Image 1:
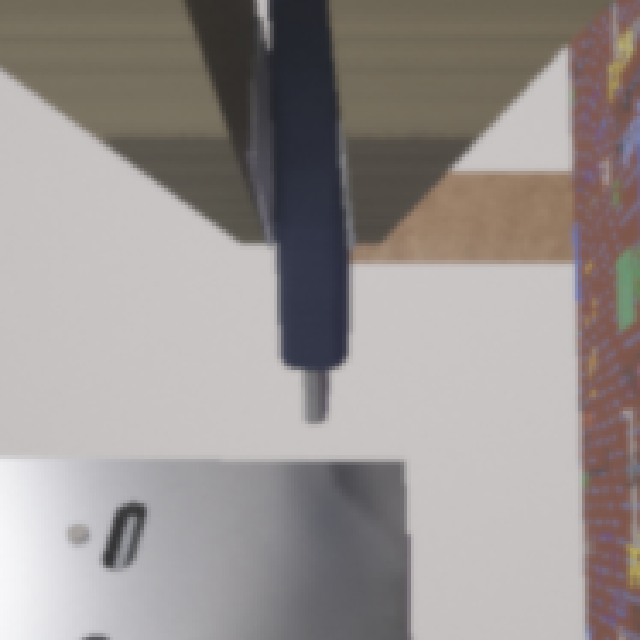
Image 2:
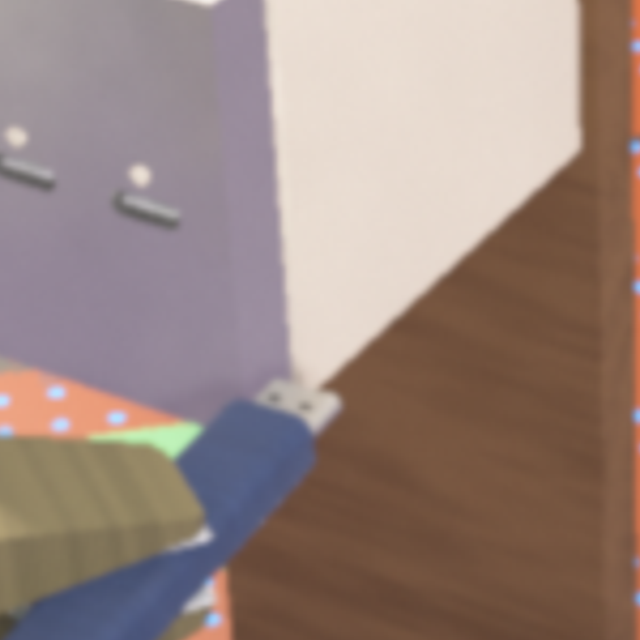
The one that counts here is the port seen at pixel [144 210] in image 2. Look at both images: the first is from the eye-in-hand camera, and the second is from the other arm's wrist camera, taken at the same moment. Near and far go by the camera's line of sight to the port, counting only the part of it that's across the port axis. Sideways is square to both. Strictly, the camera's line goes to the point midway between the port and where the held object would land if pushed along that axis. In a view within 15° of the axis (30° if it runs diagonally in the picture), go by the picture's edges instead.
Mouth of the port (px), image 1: (125, 534)
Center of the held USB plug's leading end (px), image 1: (316, 403)
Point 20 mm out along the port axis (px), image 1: (99, 353)
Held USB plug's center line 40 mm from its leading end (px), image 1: (309, 30)
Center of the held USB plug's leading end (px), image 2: (306, 395)
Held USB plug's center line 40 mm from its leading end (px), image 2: (94, 622)
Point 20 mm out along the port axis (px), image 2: (24, 305)
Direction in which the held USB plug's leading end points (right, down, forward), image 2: [0.47, -0.48, 0.74]
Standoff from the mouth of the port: 0.4 mm
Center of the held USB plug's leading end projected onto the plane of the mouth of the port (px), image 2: (308, 392)
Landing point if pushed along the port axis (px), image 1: (316, 407)
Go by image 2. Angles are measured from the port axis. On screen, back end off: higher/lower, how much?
Lower, 3°
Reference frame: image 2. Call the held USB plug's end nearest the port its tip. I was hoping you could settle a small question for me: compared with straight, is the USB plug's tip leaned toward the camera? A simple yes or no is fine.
No
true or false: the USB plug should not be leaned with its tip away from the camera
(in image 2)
true
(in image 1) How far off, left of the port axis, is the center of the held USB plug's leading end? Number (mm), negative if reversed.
-19.5
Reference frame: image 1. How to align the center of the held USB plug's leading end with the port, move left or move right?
Left
